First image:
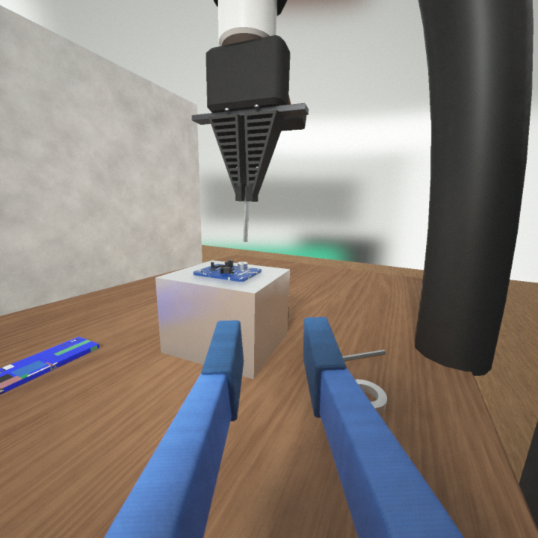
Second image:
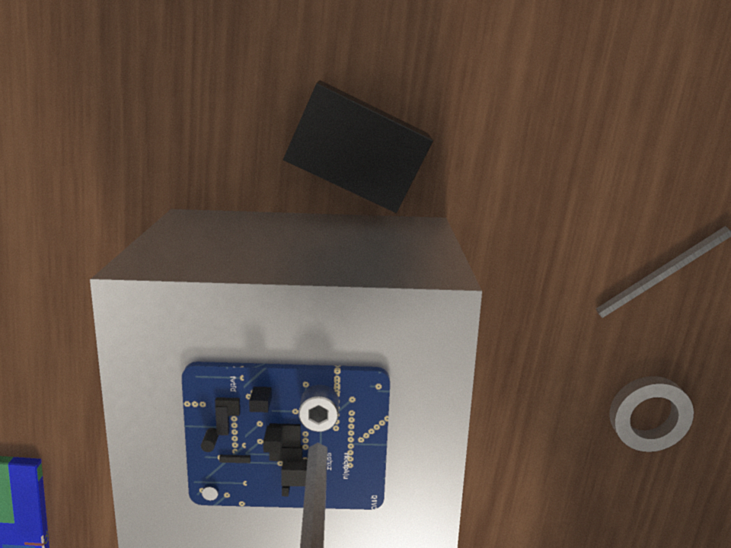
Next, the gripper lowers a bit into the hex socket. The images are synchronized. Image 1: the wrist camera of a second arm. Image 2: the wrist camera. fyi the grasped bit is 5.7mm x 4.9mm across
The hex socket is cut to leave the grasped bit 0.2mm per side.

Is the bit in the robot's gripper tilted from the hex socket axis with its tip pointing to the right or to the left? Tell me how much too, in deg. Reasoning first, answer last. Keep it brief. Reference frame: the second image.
Tip at [318, 451]
30 mm back along its center line: [313, 524]
If it were straight, that would be at [309, 528]
The difference has a component of 3.2 px to the right
At about 4.45 px/mm, that's 3.2 / 4.45 = 0.7 mm
Its tail end leans asin(0.7 / 30) = 1° that way, so its tip points to the left
So: 1 deg left

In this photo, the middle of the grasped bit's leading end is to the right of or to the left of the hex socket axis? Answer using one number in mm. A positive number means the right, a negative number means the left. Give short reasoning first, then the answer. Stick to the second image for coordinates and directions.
Tip at [318, 451], hex socket at [318, 414]
Gap along the axis ≈ 25.0 mm
Pushed straight in, it lands at [323, 403]
Its miss has a component of 3.4 px to the right
Scale that way ≈ 3.29 px/mm
Offset = 3.4 / 3.29 = 1.0 mm
So: 1.0

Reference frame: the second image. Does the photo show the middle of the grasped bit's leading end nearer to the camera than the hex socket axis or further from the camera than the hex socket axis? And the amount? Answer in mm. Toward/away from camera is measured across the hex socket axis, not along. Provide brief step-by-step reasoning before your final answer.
The second image: tip at [318, 451], hex socket at [318, 414]
The first image: tip at [245, 241], hex socket at [242, 262]
Let g be the gap along the axis, d the offset away from the second image's camera, and s the offset to the right in the second image
s ≈ 1.0 mm
In the second image it looks 9.4 mm out along the axis: 0.52 g + 0.85 d = 9.4
In the first image it looks 25.0 mm out along the axis: 0.98 g - 0.18 d - 0.11 s = 25.0
Solving: g = 24.9 mm, d = -4.1 mm
So: 4.1 mm nearer

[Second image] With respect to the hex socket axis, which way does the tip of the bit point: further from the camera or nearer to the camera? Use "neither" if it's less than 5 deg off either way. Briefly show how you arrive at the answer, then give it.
If it were straight, the bit would be seen about 34° from end-on
It's seen about 32° from end-on
Its tail end leans 34 - 32 = 2° nearer to the camera, so its tip points further from the camera
So: neither
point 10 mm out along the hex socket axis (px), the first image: [242, 254]
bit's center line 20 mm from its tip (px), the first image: [246, 225]
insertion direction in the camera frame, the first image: [-0.03, 0.98, 0.22]
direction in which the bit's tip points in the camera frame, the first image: [-0.07, 0.98, 0.19]
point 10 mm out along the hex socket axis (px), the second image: [316, 433]
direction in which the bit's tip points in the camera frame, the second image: [-0.03, -0.29, 0.96]
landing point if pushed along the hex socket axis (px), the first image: [245, 262]
